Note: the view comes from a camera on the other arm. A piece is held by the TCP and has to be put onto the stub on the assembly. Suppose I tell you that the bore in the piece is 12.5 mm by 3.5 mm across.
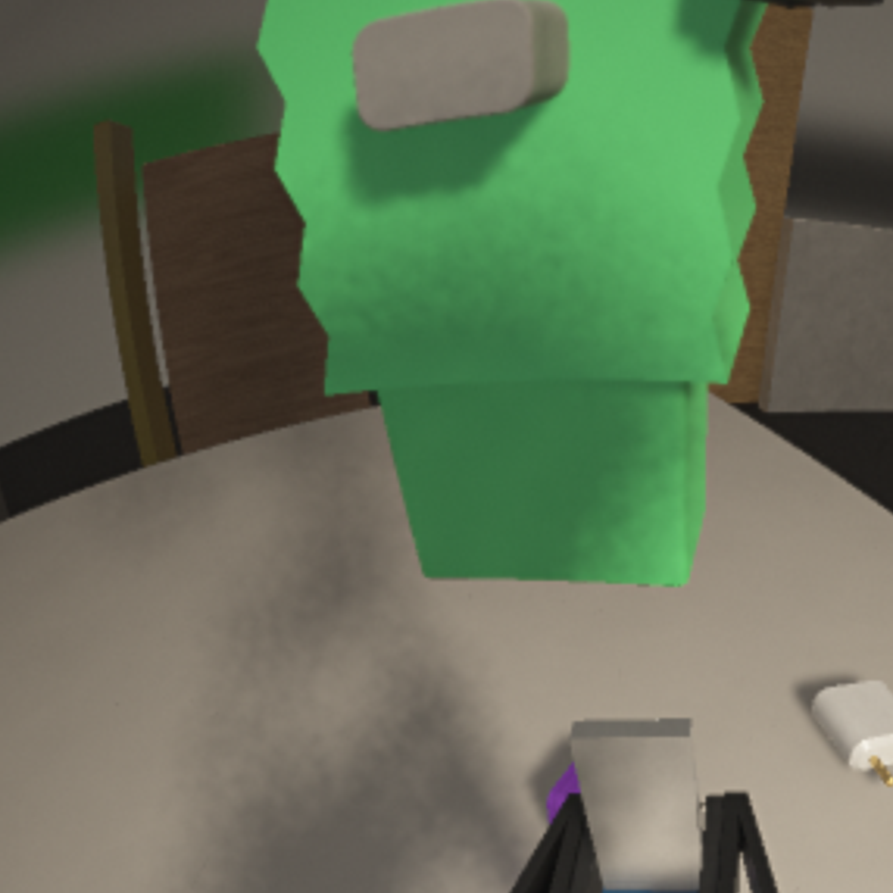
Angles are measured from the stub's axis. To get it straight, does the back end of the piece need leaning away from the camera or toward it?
Away from the camera
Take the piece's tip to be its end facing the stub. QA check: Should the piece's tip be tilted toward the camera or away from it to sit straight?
The tip should be tilted 8° toward the camera.
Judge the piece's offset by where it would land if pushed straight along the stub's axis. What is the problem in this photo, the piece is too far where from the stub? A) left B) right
A
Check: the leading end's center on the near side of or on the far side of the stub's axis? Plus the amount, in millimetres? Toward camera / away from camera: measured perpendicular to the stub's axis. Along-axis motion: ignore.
5.5 mm to the near side
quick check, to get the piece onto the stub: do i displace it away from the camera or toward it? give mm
away from the camera, 5.5 mm
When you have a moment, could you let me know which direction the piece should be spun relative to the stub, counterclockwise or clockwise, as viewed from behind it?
Counterclockwise
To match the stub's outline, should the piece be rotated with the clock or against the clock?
against
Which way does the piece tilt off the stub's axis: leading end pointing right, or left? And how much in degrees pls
2 degrees left
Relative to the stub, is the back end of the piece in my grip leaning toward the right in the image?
Yes
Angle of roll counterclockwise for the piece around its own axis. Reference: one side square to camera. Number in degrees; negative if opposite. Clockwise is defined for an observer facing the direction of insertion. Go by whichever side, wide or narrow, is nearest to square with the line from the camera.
-18
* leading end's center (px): (566, 541)
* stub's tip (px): (630, 728)
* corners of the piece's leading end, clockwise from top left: (467, 503), (706, 509), (687, 590), (420, 581)
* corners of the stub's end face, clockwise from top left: (573, 720), (691, 718), (689, 736), (568, 738)
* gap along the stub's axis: 23.0 mm
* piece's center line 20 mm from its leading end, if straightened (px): (529, 270)
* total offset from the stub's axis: 6.2 mm
